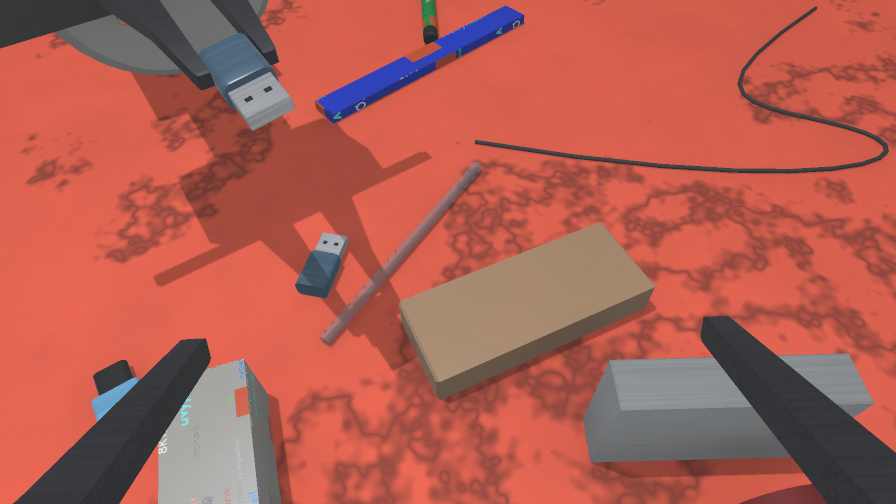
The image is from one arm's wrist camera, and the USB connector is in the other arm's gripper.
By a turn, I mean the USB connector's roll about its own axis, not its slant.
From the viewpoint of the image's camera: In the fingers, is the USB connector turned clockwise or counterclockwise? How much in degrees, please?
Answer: Counterclockwise, 6.7°

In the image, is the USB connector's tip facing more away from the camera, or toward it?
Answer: Toward
